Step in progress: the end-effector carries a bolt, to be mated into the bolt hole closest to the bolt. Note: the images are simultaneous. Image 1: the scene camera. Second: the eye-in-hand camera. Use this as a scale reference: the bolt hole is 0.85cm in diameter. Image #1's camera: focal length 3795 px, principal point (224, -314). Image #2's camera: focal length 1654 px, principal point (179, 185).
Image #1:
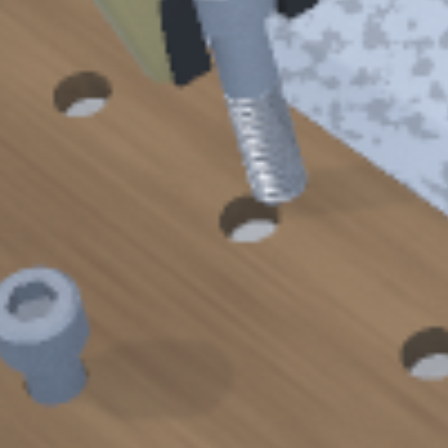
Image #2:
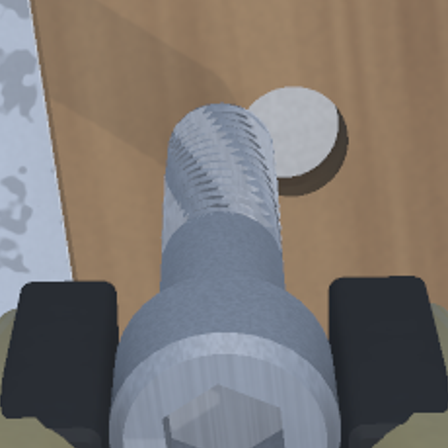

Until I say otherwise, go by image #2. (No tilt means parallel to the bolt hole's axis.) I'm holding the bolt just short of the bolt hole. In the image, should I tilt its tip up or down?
Down
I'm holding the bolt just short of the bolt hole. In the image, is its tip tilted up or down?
Up
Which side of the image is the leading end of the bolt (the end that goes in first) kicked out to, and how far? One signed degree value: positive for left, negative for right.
-2.9°
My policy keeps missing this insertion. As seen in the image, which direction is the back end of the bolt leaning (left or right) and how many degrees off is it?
Left, 2.9 degrees
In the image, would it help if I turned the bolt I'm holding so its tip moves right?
No
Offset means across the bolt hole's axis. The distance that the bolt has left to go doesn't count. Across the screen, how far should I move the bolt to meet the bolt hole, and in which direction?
5.5 mm to the right
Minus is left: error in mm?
-5.5 mm
